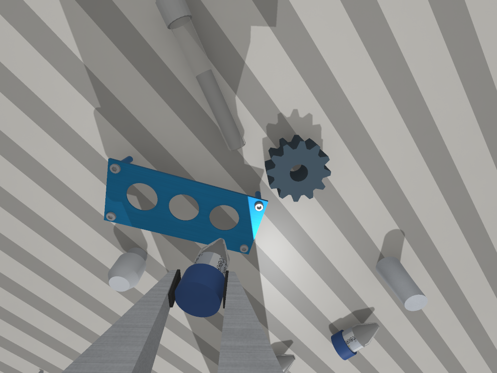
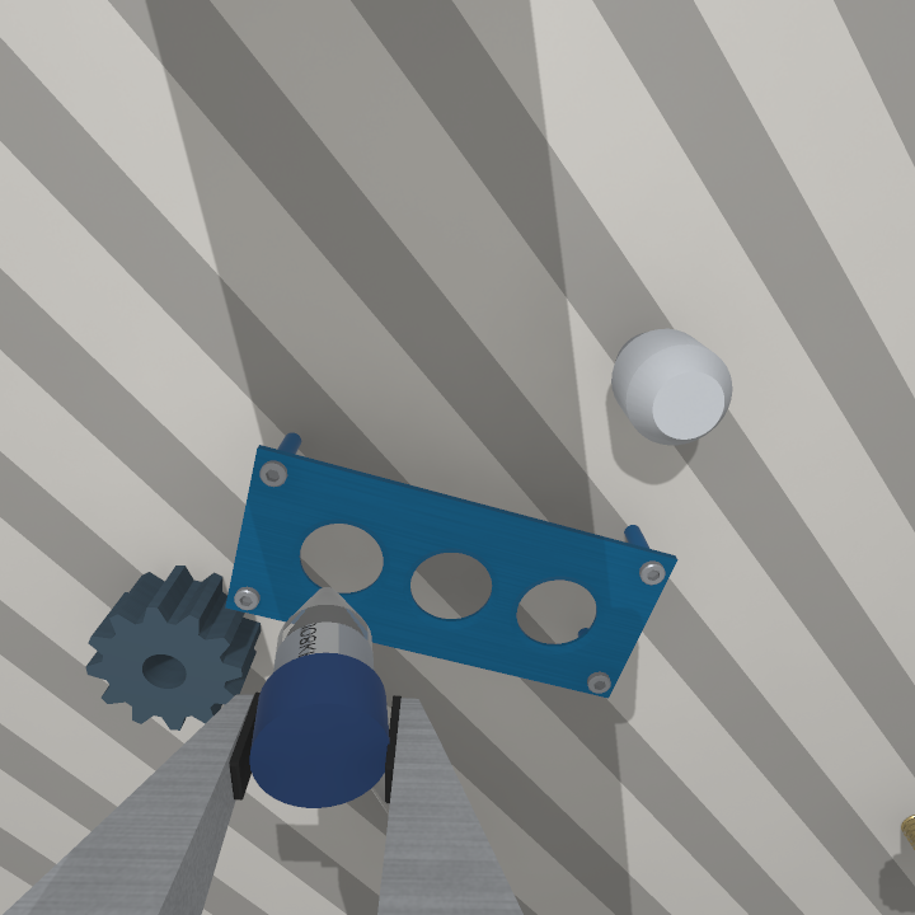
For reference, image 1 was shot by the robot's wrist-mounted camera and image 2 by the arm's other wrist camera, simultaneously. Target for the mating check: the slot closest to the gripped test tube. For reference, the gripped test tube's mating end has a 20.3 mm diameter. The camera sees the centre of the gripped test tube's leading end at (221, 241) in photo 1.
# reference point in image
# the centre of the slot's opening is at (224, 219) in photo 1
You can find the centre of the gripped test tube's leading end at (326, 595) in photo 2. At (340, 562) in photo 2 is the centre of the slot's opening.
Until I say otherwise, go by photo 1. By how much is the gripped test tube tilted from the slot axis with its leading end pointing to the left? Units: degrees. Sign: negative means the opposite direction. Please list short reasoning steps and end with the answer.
Leading end at (221, 241)
30 mm back along its center line: (208, 272)
If it were straight, that would be at (216, 272)
The difference has a component of 7.6 px to the left
At about 1.73 px/mm, that's 7.6 / 1.73 = 4.4 mm
Its rear end leans asin(4.4 / 30) = 8° that way, so its leading end points to the right
Answer: -8

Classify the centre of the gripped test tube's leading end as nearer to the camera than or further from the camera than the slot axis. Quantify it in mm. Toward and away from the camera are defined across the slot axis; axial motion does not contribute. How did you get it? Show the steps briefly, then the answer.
Photo 1: leading end at (221, 241), slot at (224, 219)
Photo 2: leading end at (326, 595), slot at (340, 562)
Let g be the gap along the axis, d the offset away from photo 1's camera, and s the offset to the right in photo 1
s ≈ 0.6 mm
In photo 1 it looks 15.2 mm out along the axis: 0.52 g + 0.85 d = 15.2
In photo 2 it looks 8.5 mm out along the axis: 0.55 g - 0.83 d + 0.1 s = 8.5
Solving: g = 22.0 mm, d = 4.4 mm
Answer: 4.4 mm further

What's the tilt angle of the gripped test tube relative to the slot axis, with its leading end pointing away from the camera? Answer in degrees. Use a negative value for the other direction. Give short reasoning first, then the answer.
If it were straight, the gripped test tube would be seen about 37° from end-on
It's seen about 39° from end-on
Its rear end leans 39 - 37 = 2° further from the camera, so its leading end points nearer to the camera
Answer: -2
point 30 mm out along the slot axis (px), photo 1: (220, 242)
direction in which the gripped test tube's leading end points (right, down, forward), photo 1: [0.14, -0.40, 0.91]
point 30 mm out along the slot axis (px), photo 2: (321, 631)
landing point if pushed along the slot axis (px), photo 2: (340, 548)
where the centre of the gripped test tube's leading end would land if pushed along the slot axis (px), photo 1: (223, 223)
